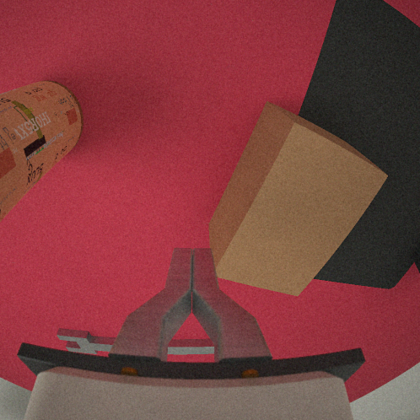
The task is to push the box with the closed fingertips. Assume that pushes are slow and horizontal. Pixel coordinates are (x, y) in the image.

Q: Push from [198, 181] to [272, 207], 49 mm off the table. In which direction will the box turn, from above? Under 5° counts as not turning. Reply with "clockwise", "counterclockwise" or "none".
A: none
